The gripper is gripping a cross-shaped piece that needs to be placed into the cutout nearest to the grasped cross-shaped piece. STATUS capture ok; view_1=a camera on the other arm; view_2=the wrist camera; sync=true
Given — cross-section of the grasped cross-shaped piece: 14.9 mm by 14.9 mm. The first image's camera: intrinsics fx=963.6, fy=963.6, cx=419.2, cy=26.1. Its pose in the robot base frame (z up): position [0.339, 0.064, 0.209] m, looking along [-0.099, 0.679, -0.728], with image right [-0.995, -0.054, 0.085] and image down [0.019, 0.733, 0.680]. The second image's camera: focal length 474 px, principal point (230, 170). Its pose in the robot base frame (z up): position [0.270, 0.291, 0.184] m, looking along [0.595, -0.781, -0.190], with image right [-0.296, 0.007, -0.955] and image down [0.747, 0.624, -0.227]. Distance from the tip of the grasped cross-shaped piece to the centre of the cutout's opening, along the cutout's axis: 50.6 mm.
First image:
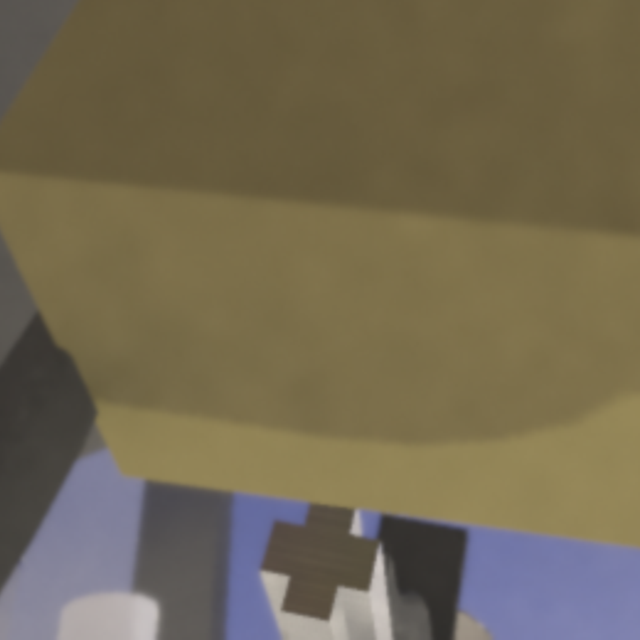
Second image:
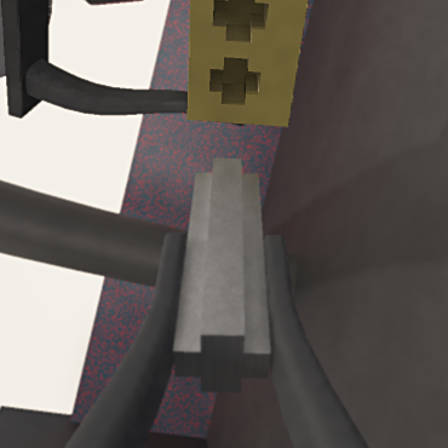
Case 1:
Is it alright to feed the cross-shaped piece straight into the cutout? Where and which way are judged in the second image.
Not yet. Roll the cross-shaped piece 3° clockwise, as seen from its tail end. Shift the cross-shaped piece 1.7 mm right and 4.6 mm closer to the camera. Then push it straight in.
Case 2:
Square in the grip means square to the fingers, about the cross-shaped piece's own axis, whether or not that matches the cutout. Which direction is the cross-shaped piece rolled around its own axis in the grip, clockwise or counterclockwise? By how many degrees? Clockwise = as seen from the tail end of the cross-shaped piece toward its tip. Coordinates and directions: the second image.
0°
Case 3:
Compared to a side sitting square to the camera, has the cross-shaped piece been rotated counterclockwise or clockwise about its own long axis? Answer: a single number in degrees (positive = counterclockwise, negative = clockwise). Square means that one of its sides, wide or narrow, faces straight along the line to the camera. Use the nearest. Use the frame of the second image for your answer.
0
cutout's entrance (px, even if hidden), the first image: (324, 345)
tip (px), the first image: (320, 554)
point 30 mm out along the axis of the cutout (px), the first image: (346, 480)
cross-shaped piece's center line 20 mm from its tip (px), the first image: (332, 608)
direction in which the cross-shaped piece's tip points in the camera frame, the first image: [-0.02, -0.76, -0.65]
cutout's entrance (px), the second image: (234, 82)
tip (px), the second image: (226, 184)
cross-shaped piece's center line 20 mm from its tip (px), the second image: (225, 240)
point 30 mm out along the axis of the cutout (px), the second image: (234, 126)
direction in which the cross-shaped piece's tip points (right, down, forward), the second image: [0.01, -0.56, 0.83]
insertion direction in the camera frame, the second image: [0.01, -0.56, 0.83]
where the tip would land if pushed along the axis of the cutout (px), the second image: (229, 95)
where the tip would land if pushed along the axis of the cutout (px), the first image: (274, 352)
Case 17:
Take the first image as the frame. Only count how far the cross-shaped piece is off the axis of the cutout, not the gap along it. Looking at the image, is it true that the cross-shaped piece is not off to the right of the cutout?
Yes
